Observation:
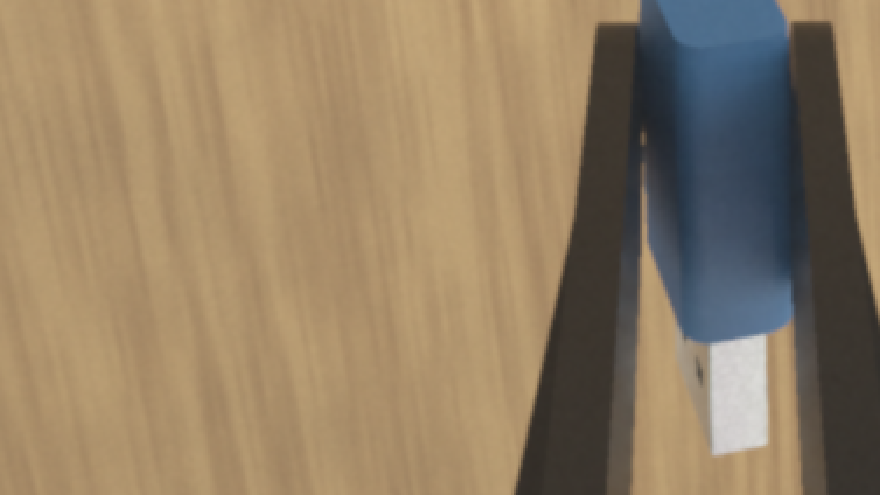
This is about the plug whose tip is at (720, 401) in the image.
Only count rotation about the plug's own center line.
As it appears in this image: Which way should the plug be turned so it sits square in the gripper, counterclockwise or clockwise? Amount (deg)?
clockwise, 14 degrees
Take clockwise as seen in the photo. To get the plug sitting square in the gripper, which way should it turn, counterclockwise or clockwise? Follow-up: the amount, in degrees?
clockwise, 14 degrees
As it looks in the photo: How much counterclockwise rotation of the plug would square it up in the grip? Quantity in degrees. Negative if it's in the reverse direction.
-14
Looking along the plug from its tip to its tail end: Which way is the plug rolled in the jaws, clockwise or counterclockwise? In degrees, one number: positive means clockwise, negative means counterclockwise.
14
